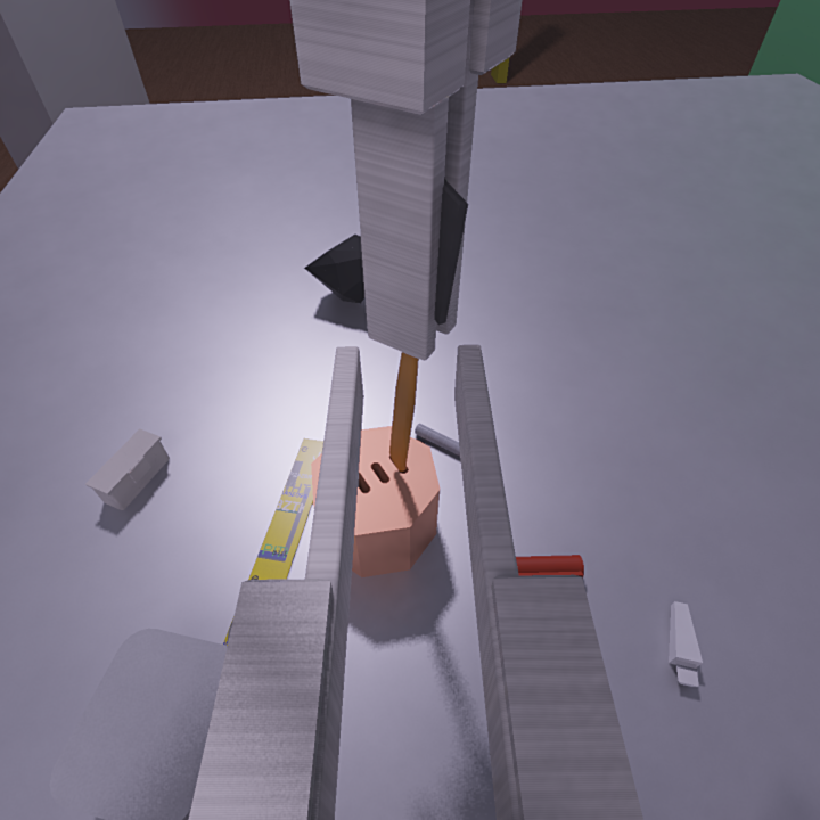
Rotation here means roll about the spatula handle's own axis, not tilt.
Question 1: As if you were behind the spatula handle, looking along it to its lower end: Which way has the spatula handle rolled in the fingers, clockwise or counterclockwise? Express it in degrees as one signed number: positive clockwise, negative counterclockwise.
31
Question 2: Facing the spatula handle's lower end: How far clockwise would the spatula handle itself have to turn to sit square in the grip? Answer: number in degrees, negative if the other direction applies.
31
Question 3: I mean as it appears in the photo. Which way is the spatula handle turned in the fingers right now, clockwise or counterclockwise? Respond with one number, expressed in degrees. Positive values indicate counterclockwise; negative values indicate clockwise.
-31
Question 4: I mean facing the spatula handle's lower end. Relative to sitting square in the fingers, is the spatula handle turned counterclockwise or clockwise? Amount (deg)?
31 degrees counterclockwise
